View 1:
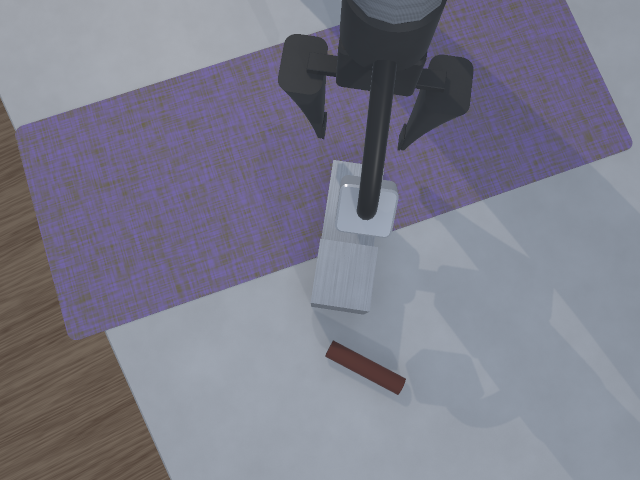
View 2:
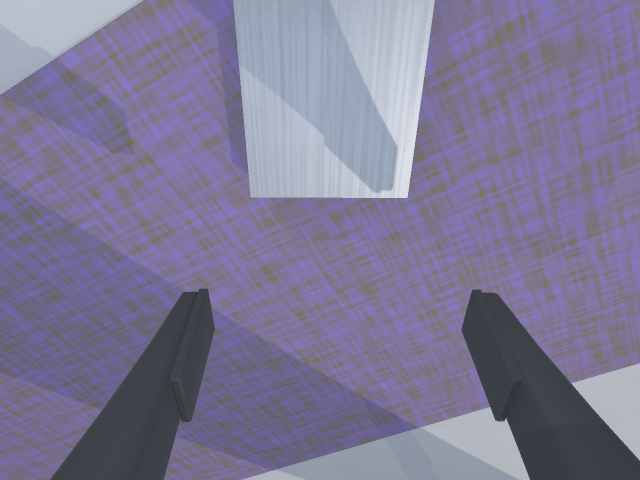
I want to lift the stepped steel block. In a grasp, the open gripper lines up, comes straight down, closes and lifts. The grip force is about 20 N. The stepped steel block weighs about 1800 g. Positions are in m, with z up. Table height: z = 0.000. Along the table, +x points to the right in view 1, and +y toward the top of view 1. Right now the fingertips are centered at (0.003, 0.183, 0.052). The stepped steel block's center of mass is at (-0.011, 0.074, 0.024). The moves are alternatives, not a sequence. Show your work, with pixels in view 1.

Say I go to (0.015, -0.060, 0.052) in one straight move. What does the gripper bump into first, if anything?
Path of the gripper's tip: (361, 137) to (380, 414)
Height above the table: 0.052 m to 0.052 m
After 0.096 m, a finger hits the stepped steel block at (328, 240).
Answer: The stepped steel block

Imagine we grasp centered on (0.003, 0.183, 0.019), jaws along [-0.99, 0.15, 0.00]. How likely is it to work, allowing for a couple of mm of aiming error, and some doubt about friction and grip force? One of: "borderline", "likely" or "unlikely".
Open fingertips: (324, 144) and (393, 154)
Their height above the table: 0.019 m
Way in: clear.
Between the pads: nothing. They close 0.093 m to the side of it.
Answer: unlikely
